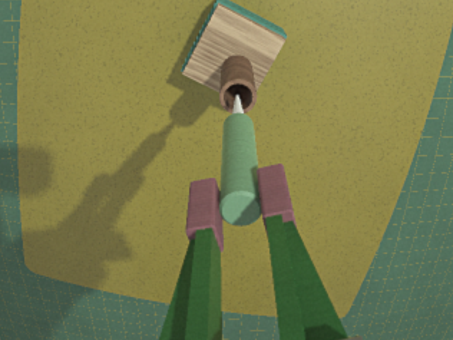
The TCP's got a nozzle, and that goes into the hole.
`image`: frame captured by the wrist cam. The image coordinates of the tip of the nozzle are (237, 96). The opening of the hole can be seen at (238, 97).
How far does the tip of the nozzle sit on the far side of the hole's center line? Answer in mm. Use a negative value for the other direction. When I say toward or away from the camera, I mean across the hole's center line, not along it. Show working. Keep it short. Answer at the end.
Tip at (237, 96), hole at (238, 97)
Gap along the axis ≈ 0.3 mm
Pushed straight in, it lands at (237, 96)
Its miss has a component of 1.2 px nearer to the camera
Scale that way ≈ 1.74 px/mm
Offset = 1.2 / 1.74 = 0.7 mm
Answer: -0.7
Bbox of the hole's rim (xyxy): [223, 83, 252, 110]
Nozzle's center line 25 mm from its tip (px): (237, 114)
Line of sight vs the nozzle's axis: 20°
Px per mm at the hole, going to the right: 1.9
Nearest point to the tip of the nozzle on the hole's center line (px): (238, 97)
